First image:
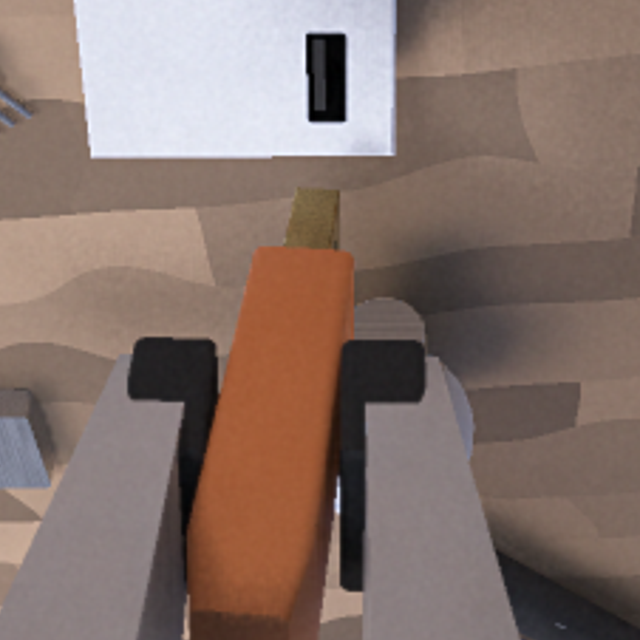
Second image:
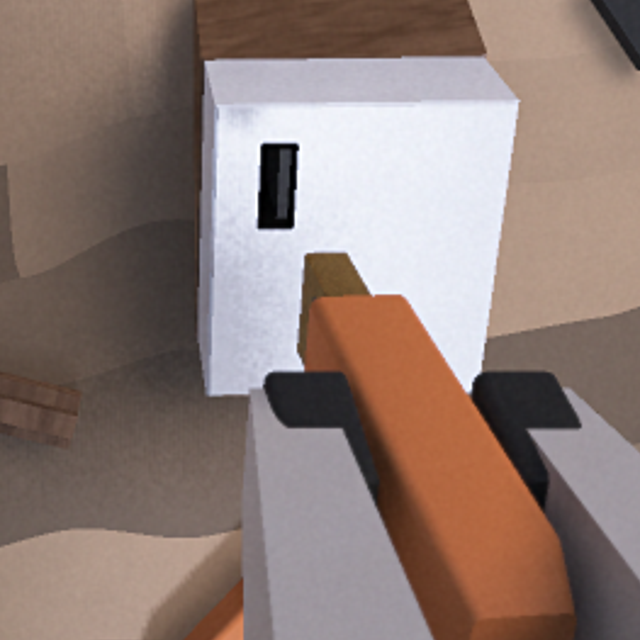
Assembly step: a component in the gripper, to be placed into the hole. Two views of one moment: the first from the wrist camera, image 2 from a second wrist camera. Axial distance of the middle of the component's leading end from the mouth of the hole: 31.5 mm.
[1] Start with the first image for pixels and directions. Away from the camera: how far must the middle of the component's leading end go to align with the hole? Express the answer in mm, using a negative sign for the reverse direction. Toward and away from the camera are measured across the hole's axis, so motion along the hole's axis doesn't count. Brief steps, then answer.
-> The first image: tip at (318, 236), hole at (326, 78)
The second image: tip at (321, 301), hole at (277, 187)
Let g be the gap along the axis, d the offset away from the first image's camera, and s the offset to the right in the first image
s ≈ -0.4 mm
In the first image it looks 16.2 mm out along the axis: 0.48 g + 0.88 d = 16.2
In the second image it looks 12.9 mm out along the axis: 0.44 g - 0.84 d - 0.31 s = 12.9
Solving: g = 31.4 mm, d = 1.3 mm
Answer: -1.3
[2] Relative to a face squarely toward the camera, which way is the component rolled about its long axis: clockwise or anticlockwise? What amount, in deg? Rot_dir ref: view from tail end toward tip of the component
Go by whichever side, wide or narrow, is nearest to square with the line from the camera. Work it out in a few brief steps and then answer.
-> Across its tip, its midline runs from (296, 234) to (339, 237)
Square to the camera, that would run from (296, 232) to (339, 239)
So it's rolled about 8° anticlockwise
Answer: 8 deg anticlockwise
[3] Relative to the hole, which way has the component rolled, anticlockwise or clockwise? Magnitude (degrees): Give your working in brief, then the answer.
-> Across its tip, its midline runs from (296, 234) to (339, 237)
Matched to the hole, that would run from (296, 235) to (339, 236)
So it's rolled about 1° clockwise
Answer: 1 deg clockwise
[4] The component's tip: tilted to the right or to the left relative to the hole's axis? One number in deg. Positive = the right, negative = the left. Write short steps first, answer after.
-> Tip at (318, 236)
30 mm back along its center line: (281, 439)
If it were straight, that would be at (311, 435)
The difference has a component of 30.2 px to the left
At about 11.71 px/mm, that's 30.2 / 11.71 = 2.6 mm
Its tail end leans asin(2.6 / 30) = 5° that way, so its tip points to the right
Answer: 5
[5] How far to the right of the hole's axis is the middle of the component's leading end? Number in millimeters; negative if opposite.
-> -0.4
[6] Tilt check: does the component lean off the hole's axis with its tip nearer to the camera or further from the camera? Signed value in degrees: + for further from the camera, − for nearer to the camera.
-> -1
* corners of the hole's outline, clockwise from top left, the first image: (305, 32), (346, 32), (347, 122), (307, 122)
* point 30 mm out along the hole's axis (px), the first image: (322, 217)
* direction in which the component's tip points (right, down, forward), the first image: [0.09, -0.51, 0.85]
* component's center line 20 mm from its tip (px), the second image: (374, 407)
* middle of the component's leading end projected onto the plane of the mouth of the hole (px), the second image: (282, 177)
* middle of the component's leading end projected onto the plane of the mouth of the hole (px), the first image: (322, 87)
